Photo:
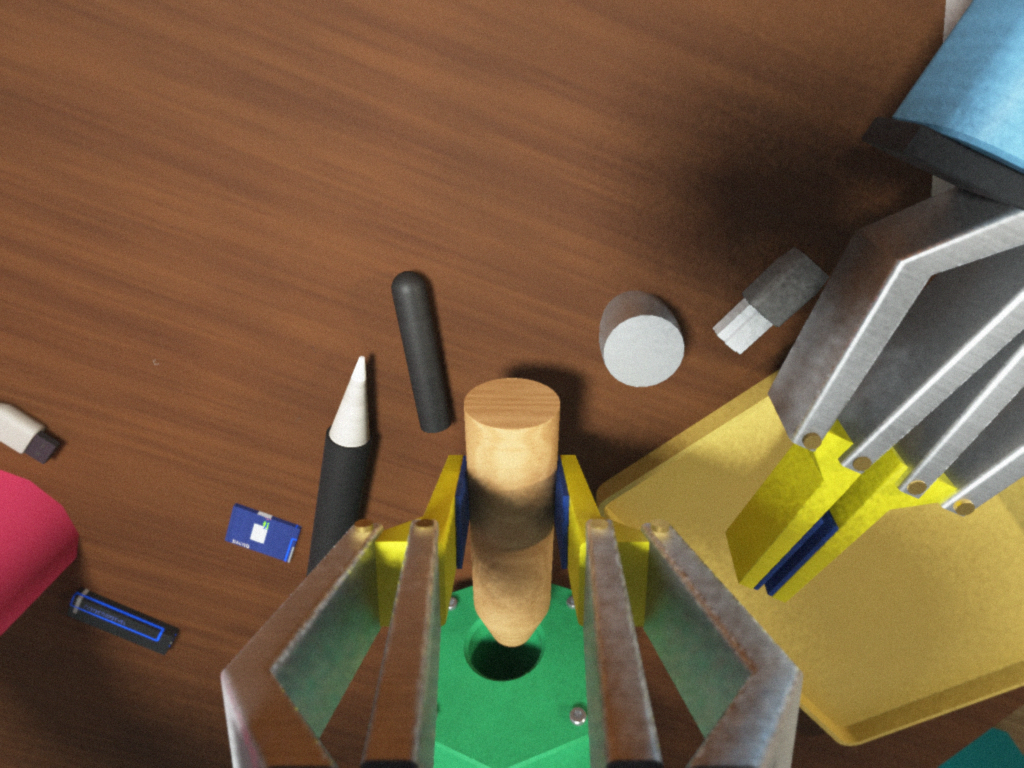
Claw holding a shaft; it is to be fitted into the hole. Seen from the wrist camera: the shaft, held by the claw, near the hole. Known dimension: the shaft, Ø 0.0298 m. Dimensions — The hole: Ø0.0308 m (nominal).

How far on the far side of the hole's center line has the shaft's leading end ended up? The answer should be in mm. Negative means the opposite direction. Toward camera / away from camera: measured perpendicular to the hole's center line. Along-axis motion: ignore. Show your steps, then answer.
Tip at (512, 628), hole at (504, 643)
Gap along the axis ≈ 10.2 mm
Pushed straight in, it lands at (514, 644)
Its miss has a component of 3.3 px to the near side
Scale that way ≈ 2.09 px/mm
Offset = 3.3 / 2.09 = 1.6 mm
Answer: -1.6
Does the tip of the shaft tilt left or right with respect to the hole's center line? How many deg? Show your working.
Tip at (512, 628)
50 mm back along its center line: (512, 538)
If it were straight, that would be at (499, 535)
The difference has a component of 11.9 px right
At about 2.76 px/mm, that's 11.9 / 2.76 = 4.3 mm
Its tail end leans asin(4.3 / 50) = 5° that way, so its tip points left
Answer: Left, 5°
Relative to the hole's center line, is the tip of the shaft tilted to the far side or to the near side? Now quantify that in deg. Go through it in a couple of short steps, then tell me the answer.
Tip at (512, 628)
50 mm back along its center line: (512, 538)
If it were straight, that would be at (499, 535)
The difference has a component of 4.7 px to the near side
At about 1.94 px/mm, that's 4.7 / 1.94 = 2.4 mm
Its tail end leans asin(2.4 / 50) = 3° that way, so its tip points to the far side
Answer: Far side, 3°
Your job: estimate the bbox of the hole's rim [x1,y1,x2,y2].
[467, 612, 541, 676]
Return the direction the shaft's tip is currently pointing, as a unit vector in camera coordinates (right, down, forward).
[0.00, 0.86, 0.51]
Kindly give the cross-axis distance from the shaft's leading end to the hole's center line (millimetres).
4.2 mm
